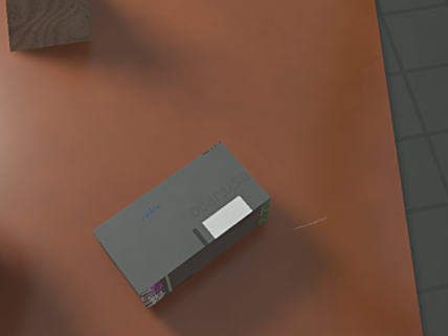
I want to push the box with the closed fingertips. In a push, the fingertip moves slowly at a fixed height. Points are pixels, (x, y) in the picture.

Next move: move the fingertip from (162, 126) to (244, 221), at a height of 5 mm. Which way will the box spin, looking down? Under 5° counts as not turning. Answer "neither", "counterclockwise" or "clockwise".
clockwise
